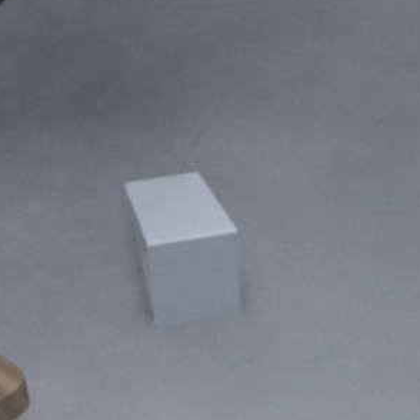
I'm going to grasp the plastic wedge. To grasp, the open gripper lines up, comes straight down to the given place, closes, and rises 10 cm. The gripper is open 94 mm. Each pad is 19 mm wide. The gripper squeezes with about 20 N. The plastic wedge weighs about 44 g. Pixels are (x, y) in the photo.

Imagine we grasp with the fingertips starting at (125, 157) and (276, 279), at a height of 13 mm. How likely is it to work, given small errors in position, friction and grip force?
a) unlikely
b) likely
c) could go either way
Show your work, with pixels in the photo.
Way in: clear.
The fingers overlap it by 21 mm from their tips.
They meet a corner or a slope.
That's too steep for friction to hold.
Answer: a
